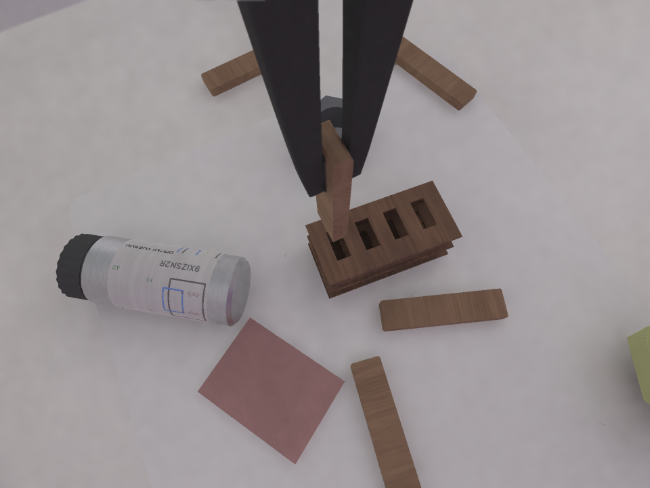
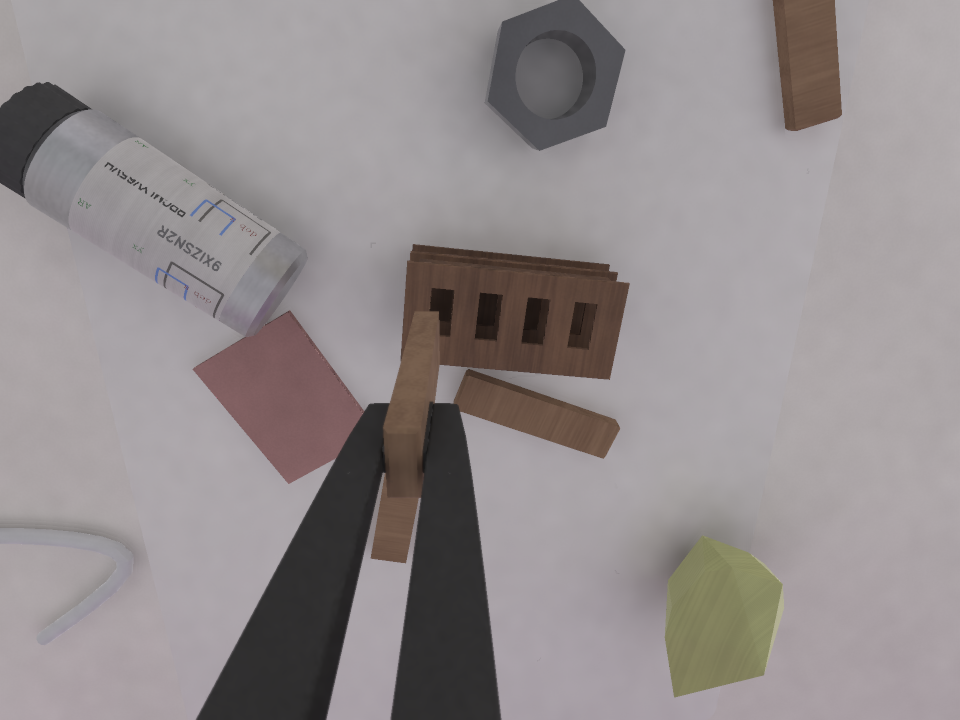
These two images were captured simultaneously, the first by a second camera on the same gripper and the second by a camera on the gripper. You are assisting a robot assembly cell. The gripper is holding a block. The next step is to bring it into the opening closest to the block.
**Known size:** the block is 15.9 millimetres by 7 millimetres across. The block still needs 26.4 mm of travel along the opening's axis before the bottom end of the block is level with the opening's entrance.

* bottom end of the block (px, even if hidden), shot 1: [332, 224]
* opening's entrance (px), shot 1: [338, 244]
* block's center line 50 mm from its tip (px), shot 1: [331, 172]
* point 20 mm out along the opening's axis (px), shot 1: [339, 229]
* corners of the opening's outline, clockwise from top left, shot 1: [325, 232], [339, 227], [351, 255], [337, 260]
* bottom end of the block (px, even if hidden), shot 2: [427, 336]
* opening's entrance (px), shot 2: [440, 312]
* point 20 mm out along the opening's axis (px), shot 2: [439, 332]
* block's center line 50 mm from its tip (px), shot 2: [412, 419]
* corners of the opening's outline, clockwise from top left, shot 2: [431, 287], [454, 290], [450, 337], [427, 335]
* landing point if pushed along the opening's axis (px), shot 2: [430, 309]
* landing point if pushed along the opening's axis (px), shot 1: [331, 245]
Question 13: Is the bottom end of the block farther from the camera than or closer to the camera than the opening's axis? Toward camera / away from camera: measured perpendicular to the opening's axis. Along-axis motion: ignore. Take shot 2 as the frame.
closer
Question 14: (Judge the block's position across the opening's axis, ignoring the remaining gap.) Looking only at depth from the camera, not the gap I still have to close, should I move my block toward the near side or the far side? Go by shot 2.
Toward the far side.
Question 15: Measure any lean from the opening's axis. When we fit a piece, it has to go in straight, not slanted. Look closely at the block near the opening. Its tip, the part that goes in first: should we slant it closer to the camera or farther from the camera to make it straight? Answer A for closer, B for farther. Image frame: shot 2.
B
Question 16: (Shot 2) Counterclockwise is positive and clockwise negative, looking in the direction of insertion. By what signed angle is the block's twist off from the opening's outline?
+6°
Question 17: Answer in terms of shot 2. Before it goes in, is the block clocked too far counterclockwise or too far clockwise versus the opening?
counterclockwise
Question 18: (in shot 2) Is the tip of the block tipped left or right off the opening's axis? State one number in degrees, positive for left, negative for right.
-1
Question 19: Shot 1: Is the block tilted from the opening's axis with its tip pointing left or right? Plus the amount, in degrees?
right, 1 degree
